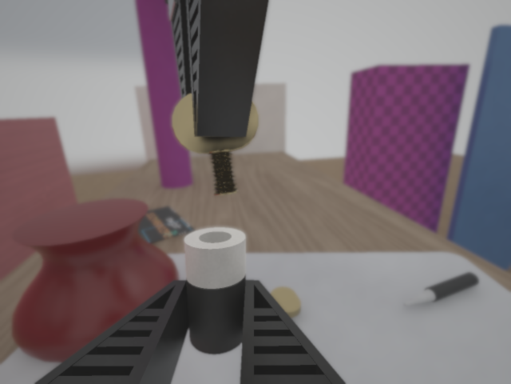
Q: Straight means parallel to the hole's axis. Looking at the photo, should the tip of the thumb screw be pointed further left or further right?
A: It should be pointed further left.
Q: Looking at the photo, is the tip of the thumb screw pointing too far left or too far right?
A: It's pointing too far right.
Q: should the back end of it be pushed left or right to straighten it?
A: right
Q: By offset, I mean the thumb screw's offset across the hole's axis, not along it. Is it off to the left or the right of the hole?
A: right
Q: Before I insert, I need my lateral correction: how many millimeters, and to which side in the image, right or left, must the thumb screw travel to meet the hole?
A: 4.1 mm, left
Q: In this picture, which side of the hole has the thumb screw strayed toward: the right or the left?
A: It has strayed toward the right.
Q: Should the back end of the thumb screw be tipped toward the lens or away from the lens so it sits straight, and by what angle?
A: Toward the lens, 6°
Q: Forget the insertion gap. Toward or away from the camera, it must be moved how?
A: Toward the camera
